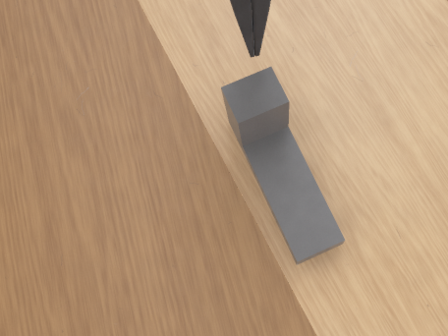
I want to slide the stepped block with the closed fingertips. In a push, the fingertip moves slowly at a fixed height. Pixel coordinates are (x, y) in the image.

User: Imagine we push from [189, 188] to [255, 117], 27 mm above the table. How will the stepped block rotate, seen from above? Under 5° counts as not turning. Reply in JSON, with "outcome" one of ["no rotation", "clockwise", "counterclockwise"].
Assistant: {"outcome": "clockwise"}
